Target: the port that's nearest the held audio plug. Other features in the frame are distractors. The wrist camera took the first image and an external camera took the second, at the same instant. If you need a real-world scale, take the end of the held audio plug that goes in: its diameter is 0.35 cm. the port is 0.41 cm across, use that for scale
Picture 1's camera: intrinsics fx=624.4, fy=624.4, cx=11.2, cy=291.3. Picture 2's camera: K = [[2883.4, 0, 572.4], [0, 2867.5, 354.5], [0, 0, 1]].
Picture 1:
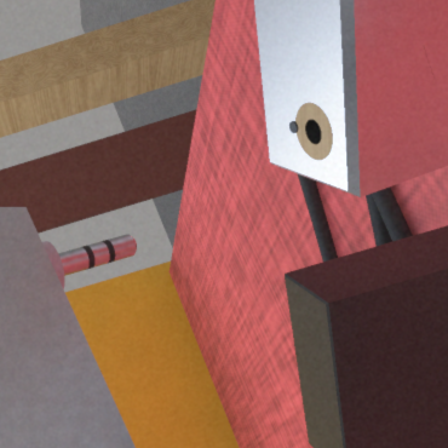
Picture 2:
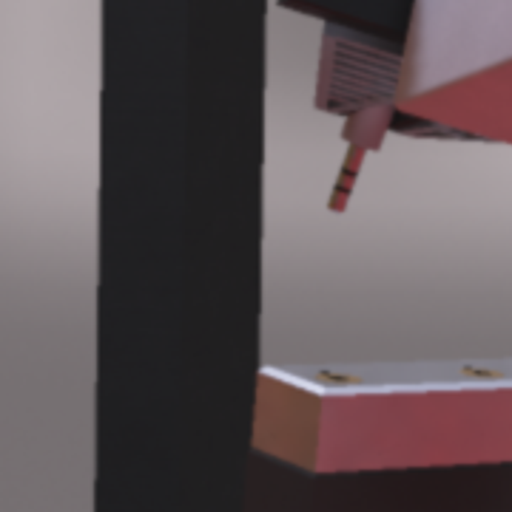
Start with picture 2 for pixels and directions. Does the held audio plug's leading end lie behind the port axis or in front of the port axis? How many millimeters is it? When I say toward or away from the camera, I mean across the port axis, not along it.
6.2 mm in front

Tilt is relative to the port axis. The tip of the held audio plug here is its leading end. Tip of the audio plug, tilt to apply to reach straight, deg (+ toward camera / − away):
5°

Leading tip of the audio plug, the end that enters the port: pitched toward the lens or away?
Away
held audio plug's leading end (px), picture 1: [132, 244]
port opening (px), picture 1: [313, 131]
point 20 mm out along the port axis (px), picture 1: [196, 172]
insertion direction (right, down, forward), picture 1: [0.94, -0.34, 0.06]
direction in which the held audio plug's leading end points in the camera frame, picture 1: [0.91, -0.27, 0.32]
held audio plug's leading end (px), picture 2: [334, 211]
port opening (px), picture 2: [338, 378]
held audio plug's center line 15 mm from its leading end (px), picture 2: [361, 137]
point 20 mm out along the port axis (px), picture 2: [347, 277]
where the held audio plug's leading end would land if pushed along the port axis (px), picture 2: [319, 382]
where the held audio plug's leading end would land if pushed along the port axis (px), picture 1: [328, 174]

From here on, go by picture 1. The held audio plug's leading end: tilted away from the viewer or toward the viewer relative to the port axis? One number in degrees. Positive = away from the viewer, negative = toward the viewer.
15

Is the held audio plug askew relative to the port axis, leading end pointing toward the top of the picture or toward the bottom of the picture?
down

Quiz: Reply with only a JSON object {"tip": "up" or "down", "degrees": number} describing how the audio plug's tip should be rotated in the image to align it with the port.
{"tip": "up", "degrees": 4}
